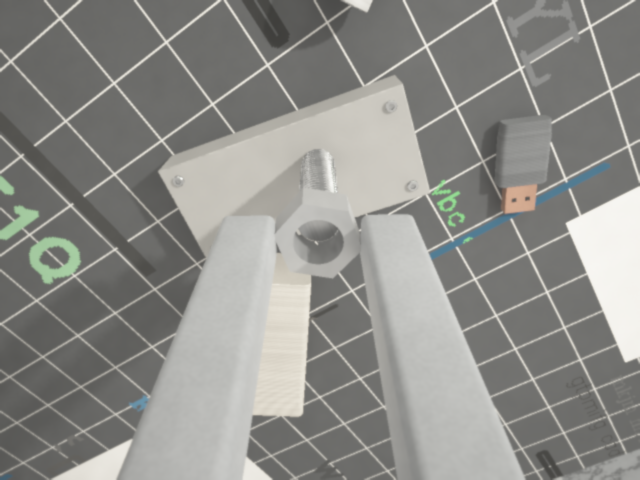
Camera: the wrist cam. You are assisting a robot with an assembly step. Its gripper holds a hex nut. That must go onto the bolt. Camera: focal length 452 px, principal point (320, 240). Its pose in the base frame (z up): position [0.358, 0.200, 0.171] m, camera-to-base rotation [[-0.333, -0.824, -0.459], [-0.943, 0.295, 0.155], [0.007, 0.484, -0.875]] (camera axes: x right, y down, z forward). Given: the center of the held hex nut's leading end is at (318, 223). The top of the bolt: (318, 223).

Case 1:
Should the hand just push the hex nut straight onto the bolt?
Yes. It's lined up and straight, so guide it straight on.

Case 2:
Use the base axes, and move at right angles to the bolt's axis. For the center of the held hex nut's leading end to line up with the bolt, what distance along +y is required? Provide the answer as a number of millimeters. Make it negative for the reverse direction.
-0.2

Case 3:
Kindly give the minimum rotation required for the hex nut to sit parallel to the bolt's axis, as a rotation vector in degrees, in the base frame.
[0, 0, 0]

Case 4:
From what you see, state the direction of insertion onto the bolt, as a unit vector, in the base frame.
[0.00, 0.00, -1.00]

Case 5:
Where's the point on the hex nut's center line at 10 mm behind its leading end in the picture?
(318, 242)

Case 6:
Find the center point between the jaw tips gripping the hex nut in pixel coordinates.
(318, 236)

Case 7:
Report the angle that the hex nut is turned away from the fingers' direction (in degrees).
0 degrees

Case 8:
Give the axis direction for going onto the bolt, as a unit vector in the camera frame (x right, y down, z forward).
[-0.01, -0.48, 0.87]

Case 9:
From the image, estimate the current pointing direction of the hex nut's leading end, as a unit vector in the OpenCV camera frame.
[-0.01, -0.49, 0.87]

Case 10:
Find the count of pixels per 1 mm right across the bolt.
3.8

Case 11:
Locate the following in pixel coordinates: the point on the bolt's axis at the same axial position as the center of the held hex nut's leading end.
(318, 223)

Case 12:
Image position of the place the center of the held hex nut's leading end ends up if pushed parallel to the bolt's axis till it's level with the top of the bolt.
(318, 223)
